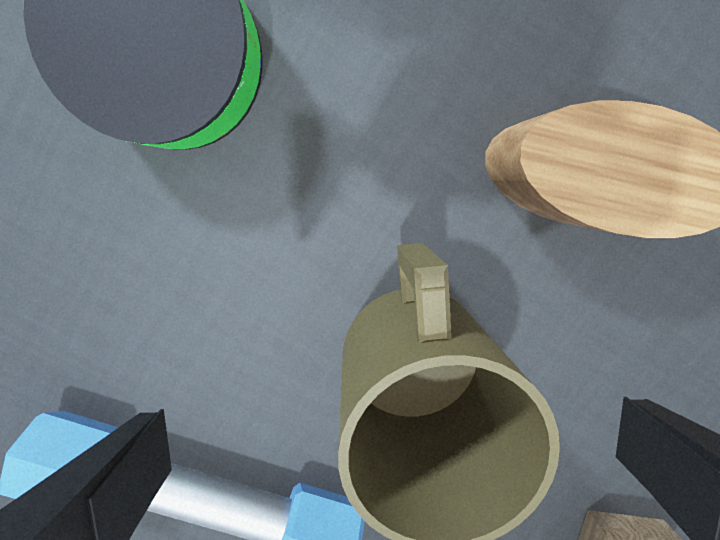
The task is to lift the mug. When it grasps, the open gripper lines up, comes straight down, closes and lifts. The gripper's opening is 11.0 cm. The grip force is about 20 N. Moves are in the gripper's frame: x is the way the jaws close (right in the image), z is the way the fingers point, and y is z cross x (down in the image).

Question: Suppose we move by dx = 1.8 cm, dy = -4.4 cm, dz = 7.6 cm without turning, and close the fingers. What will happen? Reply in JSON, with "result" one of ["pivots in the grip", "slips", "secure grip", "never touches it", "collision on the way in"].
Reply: {"result": "never touches it"}
